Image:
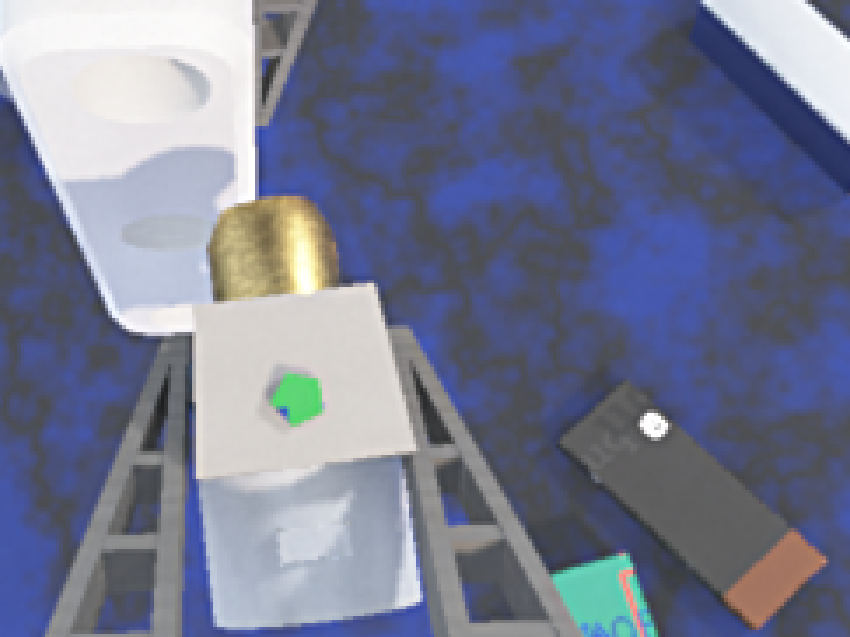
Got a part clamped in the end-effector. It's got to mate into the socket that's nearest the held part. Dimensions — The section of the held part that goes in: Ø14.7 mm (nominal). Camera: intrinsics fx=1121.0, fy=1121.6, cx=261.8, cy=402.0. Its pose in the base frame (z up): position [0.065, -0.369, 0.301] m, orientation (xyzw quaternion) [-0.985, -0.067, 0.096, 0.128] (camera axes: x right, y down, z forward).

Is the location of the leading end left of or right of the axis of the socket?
right
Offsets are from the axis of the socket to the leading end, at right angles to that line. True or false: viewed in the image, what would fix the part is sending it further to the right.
False
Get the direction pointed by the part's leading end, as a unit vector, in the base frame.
[-0.25, 0.95, 0.20]
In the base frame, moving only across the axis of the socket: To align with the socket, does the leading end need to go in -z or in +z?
+z
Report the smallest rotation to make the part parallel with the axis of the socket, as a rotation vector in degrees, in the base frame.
[-7, -1, -4]
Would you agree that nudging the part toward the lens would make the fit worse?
No
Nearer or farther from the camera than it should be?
farther
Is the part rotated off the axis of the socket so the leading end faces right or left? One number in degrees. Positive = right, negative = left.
-5.2
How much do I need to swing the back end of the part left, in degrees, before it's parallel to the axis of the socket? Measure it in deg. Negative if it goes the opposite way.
5.2
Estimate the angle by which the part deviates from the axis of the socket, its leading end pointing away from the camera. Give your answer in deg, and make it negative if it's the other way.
-6.6
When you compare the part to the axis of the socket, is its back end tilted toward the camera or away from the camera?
away
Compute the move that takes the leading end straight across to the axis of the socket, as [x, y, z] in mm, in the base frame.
[-12.4, -2.8, 6.5]
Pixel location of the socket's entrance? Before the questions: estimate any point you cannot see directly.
[141, 90]
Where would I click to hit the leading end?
[266, 210]
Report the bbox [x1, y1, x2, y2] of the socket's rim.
[70, 54, 211, 122]
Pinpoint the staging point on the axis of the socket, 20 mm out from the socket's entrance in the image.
[144, 258]
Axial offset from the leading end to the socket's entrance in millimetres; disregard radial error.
13.2 mm
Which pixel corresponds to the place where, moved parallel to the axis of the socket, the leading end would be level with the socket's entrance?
[261, 104]
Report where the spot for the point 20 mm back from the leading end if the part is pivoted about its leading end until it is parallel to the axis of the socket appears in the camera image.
[273, 380]
